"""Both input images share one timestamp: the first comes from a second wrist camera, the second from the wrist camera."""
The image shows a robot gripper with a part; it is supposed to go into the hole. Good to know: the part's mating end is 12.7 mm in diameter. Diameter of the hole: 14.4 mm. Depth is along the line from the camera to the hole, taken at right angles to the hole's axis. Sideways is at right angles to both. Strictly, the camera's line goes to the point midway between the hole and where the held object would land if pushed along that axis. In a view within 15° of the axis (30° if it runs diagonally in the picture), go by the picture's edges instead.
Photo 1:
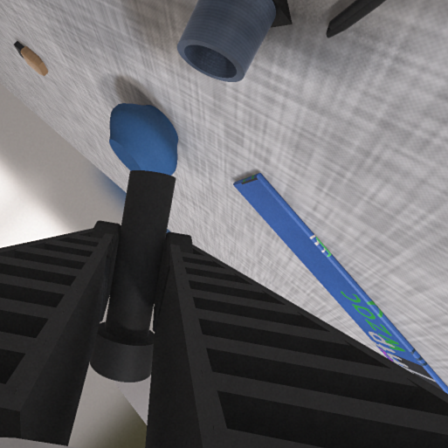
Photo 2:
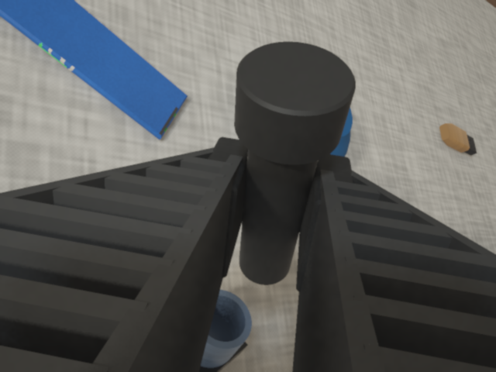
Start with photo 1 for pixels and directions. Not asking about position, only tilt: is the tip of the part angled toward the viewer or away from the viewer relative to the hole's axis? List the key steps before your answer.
If it were straight, the part would be seen about 89° from end-on
It's seen about 81° from end-on
Its rear end leans 89 - 81 = 8° toward the viewer, so its tip points away from the viewer
So: Away
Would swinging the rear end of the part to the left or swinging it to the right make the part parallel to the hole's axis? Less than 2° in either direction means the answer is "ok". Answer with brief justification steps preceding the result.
Tip at [152, 175]
50 mm back along its center line: [123, 349]
If it were straight, that would be at [78, 325]
The difference has a component of 49.0 px to the right
At about 3.34 px/mm, that's 49.0 / 3.34 = 14.7 mm
Its rear end leans asin(14.7 / 50) = 17° that way, so its tip points to the left
So: Left
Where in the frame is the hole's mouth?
[210, 62]
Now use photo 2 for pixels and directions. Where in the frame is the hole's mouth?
[222, 317]
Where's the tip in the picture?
[264, 261]
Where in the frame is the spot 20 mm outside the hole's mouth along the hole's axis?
[247, 282]
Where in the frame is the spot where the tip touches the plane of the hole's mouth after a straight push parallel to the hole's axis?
[223, 318]
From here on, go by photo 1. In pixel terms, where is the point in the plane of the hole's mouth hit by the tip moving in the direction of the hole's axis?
[208, 61]
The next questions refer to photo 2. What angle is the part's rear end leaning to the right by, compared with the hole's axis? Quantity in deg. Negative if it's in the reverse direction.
-13
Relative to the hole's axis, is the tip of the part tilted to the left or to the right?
Right
